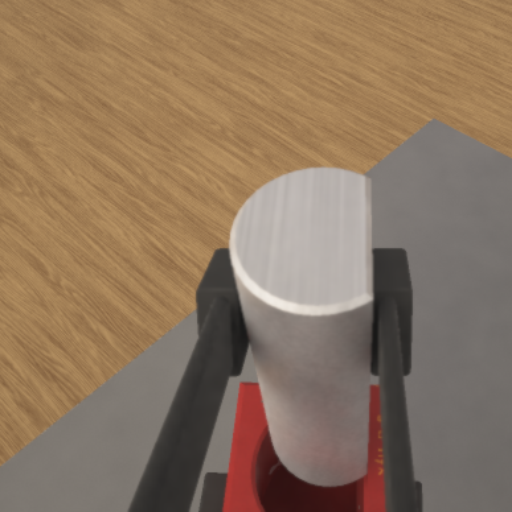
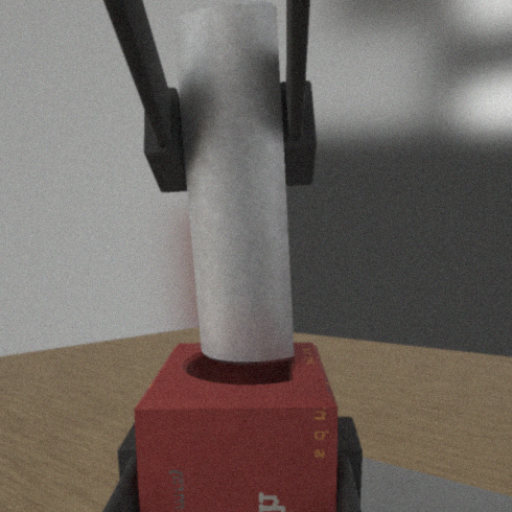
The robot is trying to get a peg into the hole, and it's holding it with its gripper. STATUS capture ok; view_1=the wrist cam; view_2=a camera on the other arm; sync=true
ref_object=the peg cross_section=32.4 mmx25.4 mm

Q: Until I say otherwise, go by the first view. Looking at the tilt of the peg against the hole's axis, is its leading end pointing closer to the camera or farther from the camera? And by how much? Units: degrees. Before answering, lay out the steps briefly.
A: If it were straight, the peg would be seen about 23° from end-on
It's seen about 22° from end-on
Its tail end leans 23 - 22 = 1° closer to the camera, so its leading end points farther from the camera
Answer: farther, 1 deg
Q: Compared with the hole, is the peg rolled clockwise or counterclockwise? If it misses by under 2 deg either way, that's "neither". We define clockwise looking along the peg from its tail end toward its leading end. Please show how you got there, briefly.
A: Across its leading end, its midline runs from (288, 421) to (375, 421)
Matched to the hole, that would run from (288, 421) to (375, 421)
So it's rolled about 0°
Answer: neither
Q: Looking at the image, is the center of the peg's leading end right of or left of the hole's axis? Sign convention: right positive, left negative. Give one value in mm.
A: +1.5
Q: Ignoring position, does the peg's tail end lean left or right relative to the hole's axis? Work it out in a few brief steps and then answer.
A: Leading end at (331, 421)
50 mm back along its center line: (326, 326)
If it were straight, that would be at (338, 323)
The difference has a component of 12.2 px left
At about 4.67 px/mm, that's 12.2 / 4.67 = 2.6 mm
Its tail end leans asin(2.6 / 50) = 3° that way, so its leading end points right
Answer: left
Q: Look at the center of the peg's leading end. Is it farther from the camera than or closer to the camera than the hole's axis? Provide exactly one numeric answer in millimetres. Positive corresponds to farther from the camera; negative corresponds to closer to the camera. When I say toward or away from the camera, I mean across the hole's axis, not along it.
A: +10.8
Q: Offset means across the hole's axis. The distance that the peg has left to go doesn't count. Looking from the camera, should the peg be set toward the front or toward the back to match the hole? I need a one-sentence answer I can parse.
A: It should be set toward the front.
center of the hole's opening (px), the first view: (323, 465)
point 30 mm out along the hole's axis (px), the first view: (326, 415)
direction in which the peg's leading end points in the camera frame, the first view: [-0.01, 0.72, 0.69]
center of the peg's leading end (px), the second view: (259, 347)
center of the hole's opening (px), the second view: (252, 362)
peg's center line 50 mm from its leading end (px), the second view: (247, 164)
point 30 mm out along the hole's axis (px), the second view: (250, 247)
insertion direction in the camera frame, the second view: [0.00, 0.98, 0.20]
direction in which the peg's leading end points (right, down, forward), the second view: [0.05, 0.98, 0.21]
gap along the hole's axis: 1.0 mm
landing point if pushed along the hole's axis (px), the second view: (259, 351)
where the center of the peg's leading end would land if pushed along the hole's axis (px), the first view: (331, 423)
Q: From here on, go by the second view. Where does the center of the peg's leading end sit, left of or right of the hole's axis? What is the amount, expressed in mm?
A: right, 2.0 mm
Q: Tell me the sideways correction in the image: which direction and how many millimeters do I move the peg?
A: Left, 2.0 mm
